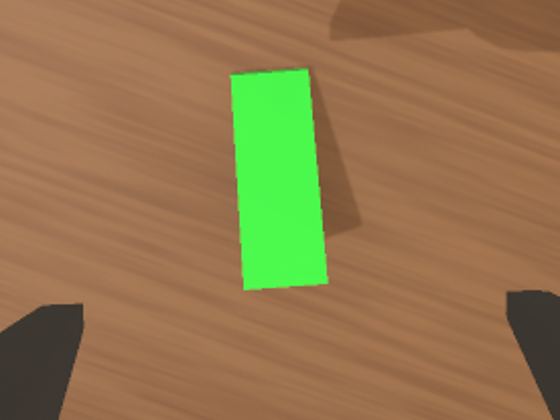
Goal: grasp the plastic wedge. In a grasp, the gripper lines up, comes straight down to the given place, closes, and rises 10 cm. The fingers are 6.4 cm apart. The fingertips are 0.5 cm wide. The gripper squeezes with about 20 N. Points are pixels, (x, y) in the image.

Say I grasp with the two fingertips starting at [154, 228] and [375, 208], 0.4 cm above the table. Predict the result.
It's held firmly, and lifts cleanly.
